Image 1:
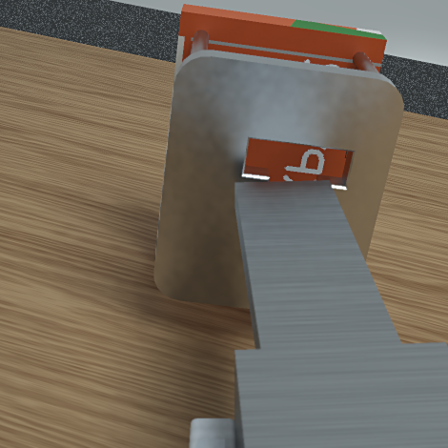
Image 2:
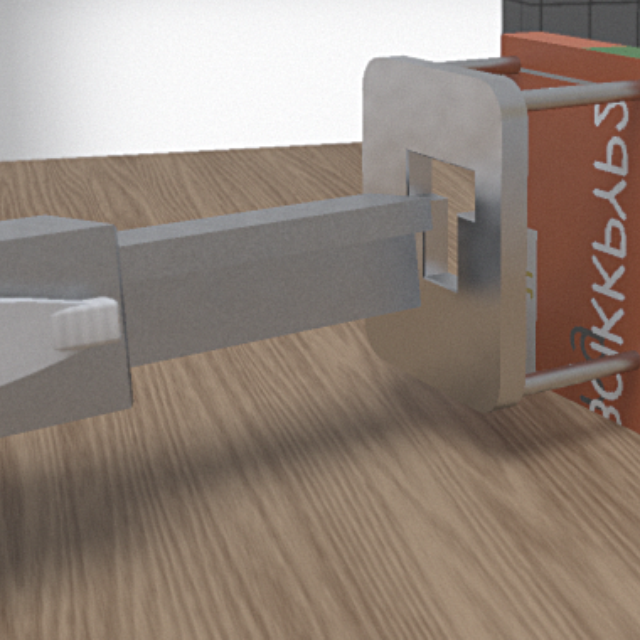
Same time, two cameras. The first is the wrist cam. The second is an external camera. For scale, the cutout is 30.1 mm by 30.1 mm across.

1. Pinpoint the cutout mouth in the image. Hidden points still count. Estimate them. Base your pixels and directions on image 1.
(292, 192)

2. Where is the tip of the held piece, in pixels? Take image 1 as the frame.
(280, 223)

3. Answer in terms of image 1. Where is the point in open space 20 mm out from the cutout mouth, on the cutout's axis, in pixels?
(298, 224)

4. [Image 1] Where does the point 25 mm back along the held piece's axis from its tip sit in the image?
(293, 269)

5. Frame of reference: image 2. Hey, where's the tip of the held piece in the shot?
(403, 249)

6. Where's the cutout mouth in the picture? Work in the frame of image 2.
(439, 222)

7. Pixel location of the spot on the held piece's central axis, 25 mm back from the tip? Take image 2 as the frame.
(312, 266)

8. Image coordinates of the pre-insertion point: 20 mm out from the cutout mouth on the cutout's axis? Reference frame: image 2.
(366, 233)

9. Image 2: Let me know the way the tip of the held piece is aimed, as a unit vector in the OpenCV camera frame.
[0.79, -0.11, 0.61]

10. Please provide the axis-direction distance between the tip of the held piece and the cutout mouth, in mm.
8

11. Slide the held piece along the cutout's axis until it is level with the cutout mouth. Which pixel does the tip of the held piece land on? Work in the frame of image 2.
(432, 245)

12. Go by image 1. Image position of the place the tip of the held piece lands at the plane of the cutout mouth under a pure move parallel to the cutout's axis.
(278, 210)

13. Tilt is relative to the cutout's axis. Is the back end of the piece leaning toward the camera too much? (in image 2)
Yes

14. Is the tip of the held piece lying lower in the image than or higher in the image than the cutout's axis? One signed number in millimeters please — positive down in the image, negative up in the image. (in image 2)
5

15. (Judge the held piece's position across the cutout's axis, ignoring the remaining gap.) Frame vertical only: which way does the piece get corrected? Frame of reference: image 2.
Toward the top

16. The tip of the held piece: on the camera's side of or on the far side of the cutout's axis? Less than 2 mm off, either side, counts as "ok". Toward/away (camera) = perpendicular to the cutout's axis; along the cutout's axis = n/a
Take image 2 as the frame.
Far side

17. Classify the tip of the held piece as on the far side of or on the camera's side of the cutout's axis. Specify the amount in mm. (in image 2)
5 mm to the far side

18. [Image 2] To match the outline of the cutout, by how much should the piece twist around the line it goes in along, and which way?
Clockwise, 7.9°.

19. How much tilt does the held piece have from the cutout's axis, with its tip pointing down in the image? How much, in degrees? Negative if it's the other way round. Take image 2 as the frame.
-1.1
